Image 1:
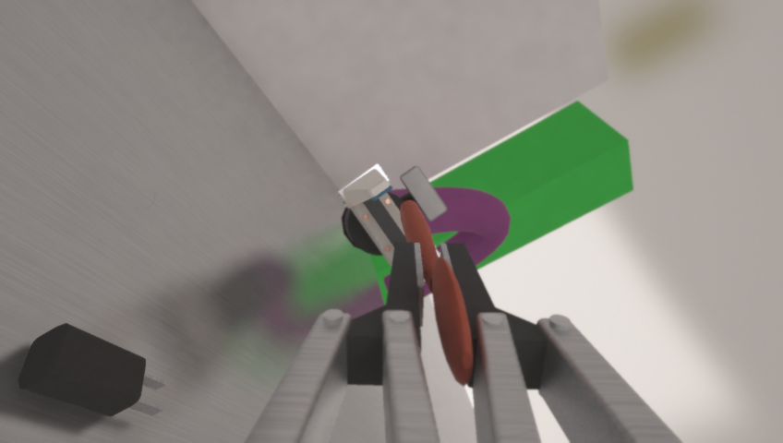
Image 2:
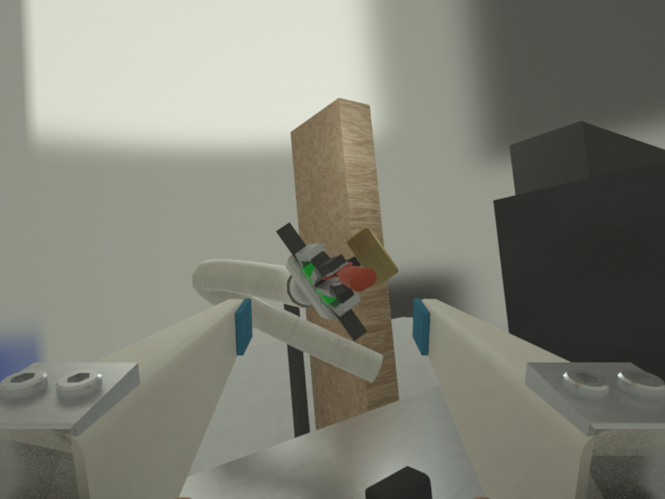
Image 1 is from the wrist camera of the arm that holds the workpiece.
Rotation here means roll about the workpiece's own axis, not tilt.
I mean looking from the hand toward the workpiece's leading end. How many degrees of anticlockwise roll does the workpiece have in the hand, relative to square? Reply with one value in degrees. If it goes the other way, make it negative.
6
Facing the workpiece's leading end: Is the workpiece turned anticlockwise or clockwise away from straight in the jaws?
Clockwise
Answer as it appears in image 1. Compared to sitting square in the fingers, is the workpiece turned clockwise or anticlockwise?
Anticlockwise
